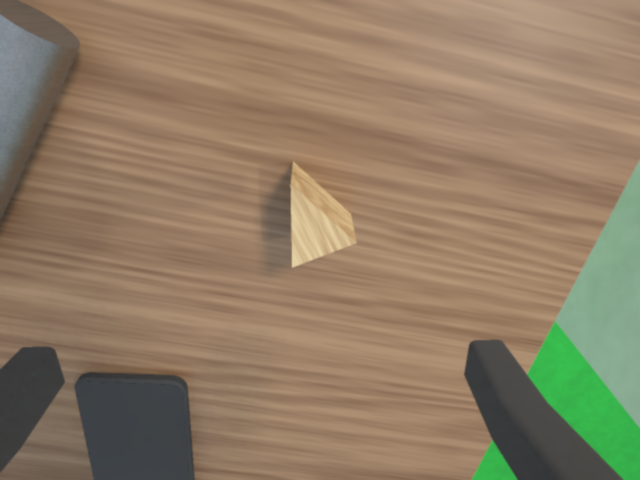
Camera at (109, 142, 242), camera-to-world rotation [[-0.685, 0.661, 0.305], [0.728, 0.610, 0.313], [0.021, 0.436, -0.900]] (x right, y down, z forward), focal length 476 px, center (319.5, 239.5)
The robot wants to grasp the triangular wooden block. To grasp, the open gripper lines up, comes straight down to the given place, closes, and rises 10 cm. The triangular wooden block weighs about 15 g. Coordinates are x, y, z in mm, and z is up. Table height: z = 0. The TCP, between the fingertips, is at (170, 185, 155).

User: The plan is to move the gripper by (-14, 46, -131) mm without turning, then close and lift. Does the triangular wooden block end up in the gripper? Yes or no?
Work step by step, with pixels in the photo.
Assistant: Open fingertips: (281, 222) and (468, 220)
Their height above the table: 24 mm
Way in: clear.
The fingers overlap it by 13 mm from their tips.
Width at the pads: 30 mm
Once gripped, the pads press on it about 25° from head-on.
Weight: about 15 g
Center of mass: (313, 217), 3 mm horizontally from the middle of where it's gripped
The pads can hold that.
Answer: Yes

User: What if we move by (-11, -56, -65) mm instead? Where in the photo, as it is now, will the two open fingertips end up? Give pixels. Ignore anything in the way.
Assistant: (13, 107) and (318, 105)

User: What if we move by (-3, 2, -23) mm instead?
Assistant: (111, 308) and (453, 303)
